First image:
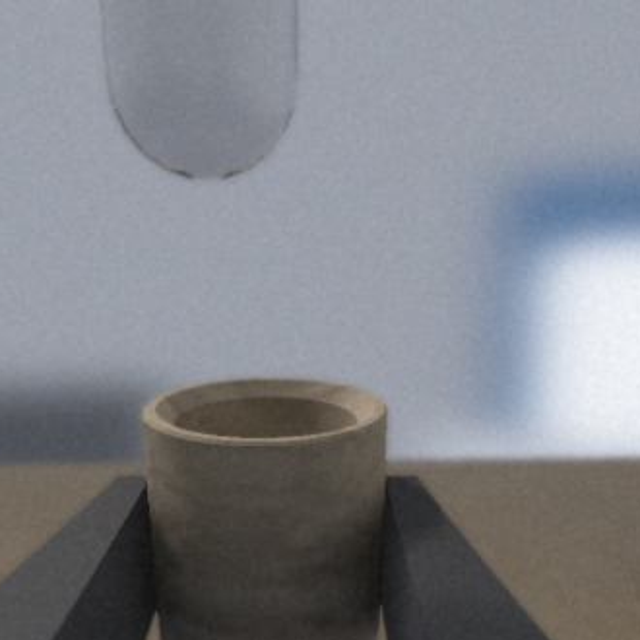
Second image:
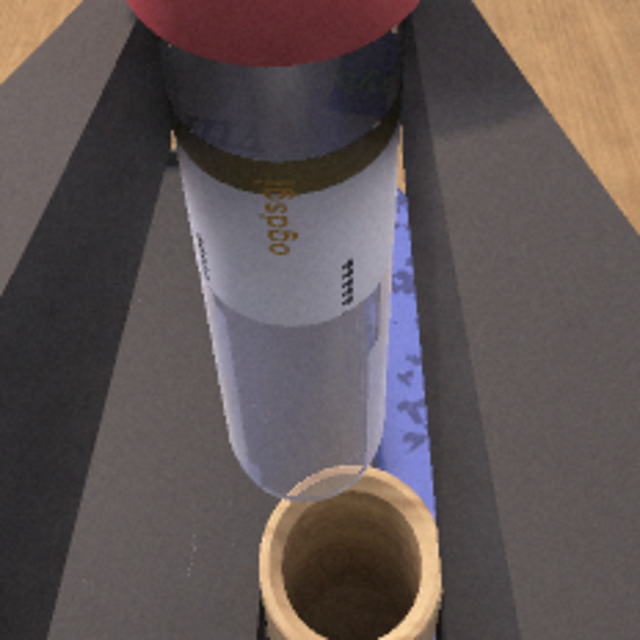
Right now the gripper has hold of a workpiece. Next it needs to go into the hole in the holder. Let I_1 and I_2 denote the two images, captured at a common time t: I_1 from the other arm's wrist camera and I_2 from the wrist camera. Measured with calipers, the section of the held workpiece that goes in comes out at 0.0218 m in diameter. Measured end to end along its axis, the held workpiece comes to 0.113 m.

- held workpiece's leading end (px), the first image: x=207, y=179
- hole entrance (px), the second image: x=352, y=559
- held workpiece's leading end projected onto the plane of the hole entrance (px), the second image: x=312, y=512
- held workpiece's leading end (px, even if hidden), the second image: x=308, y=447
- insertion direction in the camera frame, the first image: [0.00, 0.94, 0.34]
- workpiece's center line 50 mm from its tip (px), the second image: x=296, y=263
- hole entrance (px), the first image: x=266, y=404
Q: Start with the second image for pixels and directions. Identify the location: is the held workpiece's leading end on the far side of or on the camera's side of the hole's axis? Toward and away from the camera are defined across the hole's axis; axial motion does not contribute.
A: far side
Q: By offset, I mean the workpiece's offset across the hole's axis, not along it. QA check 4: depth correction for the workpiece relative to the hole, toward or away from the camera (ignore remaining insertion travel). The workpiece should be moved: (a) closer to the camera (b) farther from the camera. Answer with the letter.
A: a
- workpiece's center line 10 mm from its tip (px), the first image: x=203, y=84
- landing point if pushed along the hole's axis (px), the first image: x=216, y=390
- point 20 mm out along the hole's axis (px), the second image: x=352, y=512
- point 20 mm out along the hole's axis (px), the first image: x=262, y=231
